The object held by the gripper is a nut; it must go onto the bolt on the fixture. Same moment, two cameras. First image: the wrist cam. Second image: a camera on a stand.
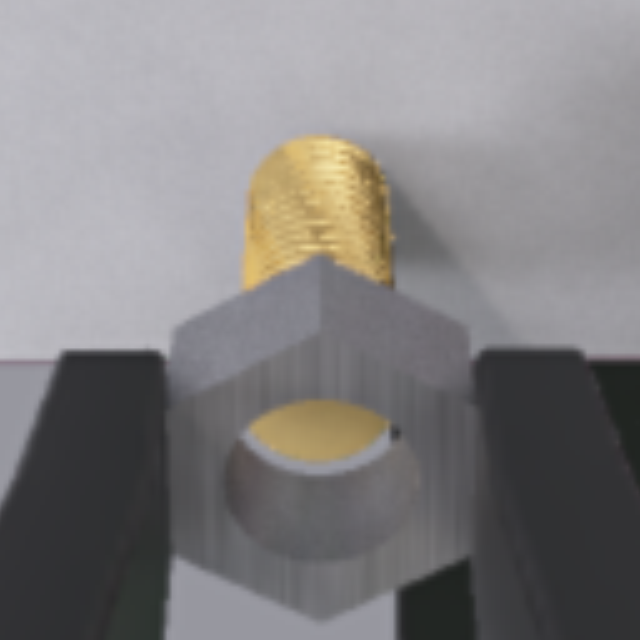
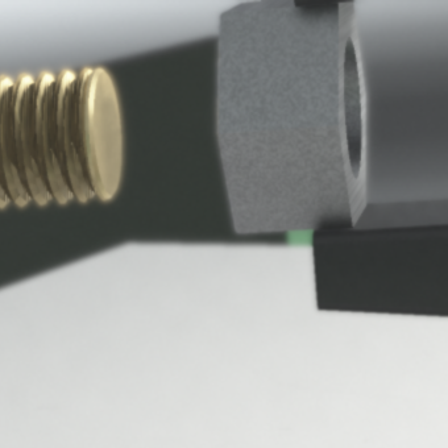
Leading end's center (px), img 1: (320,397)
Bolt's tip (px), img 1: (317,397)
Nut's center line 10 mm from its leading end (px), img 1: (320,459)
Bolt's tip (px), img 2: (108,133)
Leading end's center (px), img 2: (236,116)
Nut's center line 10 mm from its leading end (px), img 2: (321,110)
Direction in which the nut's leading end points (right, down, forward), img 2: [-0.95, 0.03, 0.32]
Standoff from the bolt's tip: 13.7 mm
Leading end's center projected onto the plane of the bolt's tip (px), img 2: (123,125)
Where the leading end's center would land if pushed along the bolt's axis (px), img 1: (319,319)

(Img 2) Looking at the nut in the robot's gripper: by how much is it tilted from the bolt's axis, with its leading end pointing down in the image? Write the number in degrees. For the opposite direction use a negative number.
0

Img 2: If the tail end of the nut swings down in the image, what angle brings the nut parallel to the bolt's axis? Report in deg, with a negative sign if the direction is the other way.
0

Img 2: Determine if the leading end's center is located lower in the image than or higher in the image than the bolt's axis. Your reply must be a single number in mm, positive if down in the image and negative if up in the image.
-0.8

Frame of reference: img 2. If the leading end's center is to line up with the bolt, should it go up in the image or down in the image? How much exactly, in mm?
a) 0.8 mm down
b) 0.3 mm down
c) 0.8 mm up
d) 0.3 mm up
a

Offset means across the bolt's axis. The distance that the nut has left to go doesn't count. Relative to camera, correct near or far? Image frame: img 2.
Near

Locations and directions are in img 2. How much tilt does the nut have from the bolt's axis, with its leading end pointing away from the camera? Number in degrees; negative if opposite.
0

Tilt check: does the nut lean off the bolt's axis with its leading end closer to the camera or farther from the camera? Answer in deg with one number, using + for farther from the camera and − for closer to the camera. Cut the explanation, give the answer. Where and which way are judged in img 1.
0
